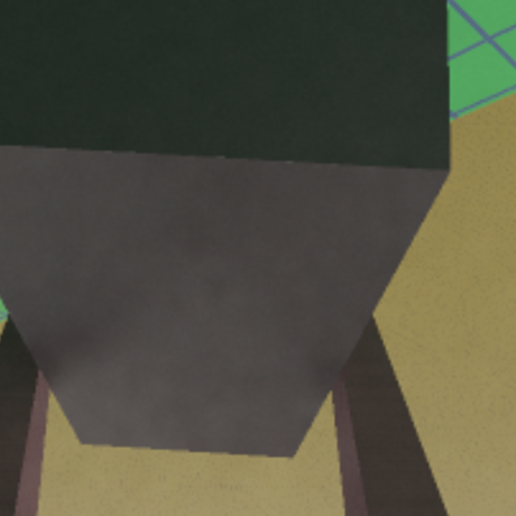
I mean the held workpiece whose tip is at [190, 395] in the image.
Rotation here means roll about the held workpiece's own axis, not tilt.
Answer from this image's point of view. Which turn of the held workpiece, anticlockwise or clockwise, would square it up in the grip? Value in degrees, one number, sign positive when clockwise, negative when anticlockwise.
-4
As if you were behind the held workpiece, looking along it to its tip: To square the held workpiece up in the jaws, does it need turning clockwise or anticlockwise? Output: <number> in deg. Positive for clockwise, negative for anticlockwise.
-4
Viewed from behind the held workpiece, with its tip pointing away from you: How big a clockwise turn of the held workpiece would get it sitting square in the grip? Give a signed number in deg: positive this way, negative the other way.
-4
